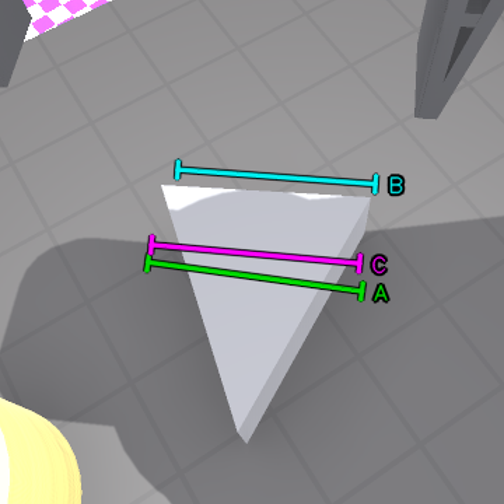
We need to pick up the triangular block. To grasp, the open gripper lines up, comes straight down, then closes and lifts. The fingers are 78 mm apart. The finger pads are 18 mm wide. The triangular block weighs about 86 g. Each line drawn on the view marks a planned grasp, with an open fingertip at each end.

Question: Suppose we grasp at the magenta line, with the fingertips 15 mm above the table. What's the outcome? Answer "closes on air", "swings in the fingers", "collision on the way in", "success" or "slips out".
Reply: success
